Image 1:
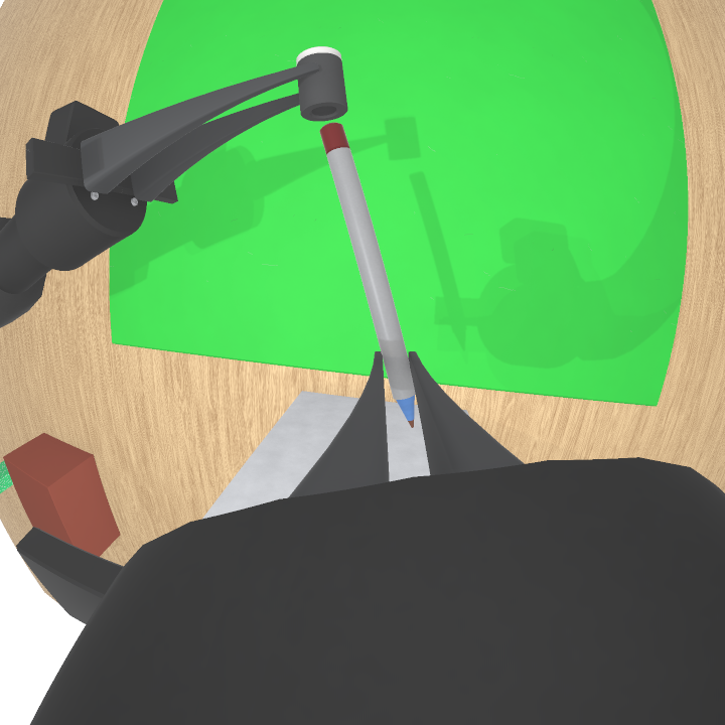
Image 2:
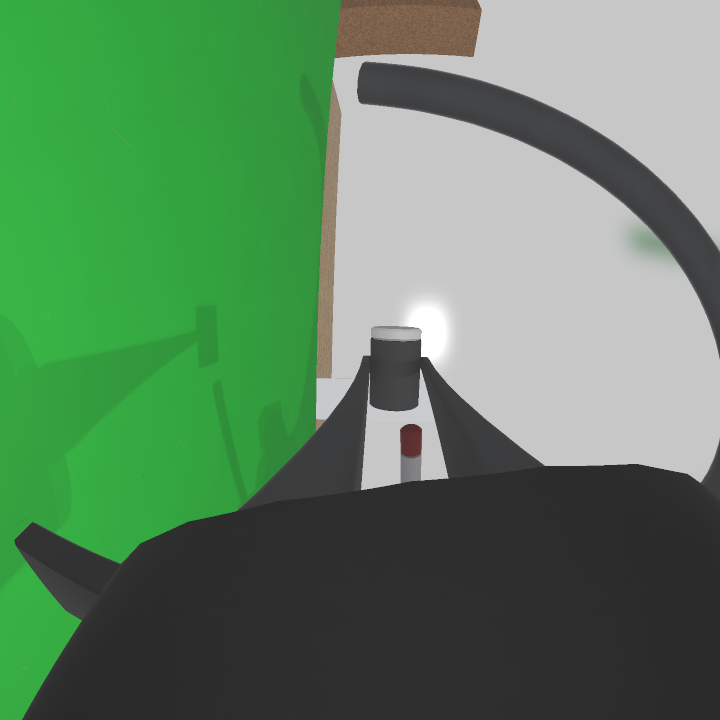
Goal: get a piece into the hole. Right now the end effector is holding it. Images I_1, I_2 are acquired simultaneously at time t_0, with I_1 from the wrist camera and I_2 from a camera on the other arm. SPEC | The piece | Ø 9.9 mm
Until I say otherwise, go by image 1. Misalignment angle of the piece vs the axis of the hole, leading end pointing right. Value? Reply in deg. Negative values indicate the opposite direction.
-8.7

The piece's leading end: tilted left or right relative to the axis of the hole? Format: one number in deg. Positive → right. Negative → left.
-8.7

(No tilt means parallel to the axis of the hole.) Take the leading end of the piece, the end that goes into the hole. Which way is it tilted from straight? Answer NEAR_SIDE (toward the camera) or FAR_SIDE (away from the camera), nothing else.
FAR_SIDE

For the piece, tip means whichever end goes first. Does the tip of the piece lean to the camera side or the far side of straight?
It leans to the far side, by 5.0°.

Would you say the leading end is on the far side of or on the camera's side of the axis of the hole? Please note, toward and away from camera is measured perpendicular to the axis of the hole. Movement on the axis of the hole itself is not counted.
Camera's side
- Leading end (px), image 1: [330, 127]
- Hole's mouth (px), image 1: [324, 112]
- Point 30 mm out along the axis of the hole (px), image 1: [330, 171]
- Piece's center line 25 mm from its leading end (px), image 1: [346, 178]
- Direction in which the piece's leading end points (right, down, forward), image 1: [-0.26, -0.95, -0.19]
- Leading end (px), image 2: [411, 428]
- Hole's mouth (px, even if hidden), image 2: [393, 404]
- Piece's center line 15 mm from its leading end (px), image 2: [410, 455]
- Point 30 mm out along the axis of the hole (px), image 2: [390, 466]
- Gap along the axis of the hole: 1.19 cm
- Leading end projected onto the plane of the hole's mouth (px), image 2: [412, 402]
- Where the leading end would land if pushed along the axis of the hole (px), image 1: [328, 103]

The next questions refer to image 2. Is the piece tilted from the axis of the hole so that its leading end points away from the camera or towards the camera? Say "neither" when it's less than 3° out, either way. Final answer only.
Towards

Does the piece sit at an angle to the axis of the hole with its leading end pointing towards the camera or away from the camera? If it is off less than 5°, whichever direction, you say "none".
Towards

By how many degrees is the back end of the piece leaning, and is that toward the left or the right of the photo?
3.3°, toward the right.

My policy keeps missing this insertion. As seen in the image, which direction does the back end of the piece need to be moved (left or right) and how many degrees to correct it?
Left, 3.3 degrees
